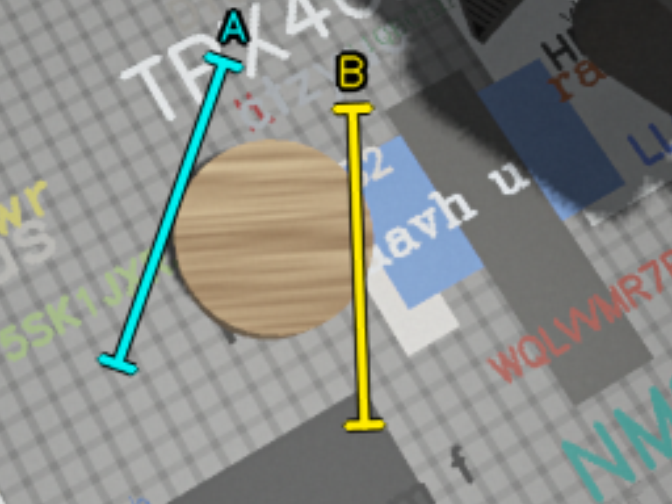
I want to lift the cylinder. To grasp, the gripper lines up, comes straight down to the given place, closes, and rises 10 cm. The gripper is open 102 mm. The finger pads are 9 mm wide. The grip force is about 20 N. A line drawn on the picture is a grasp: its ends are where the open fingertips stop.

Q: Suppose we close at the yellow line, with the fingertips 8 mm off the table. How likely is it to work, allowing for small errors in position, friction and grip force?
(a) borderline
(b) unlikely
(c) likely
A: b
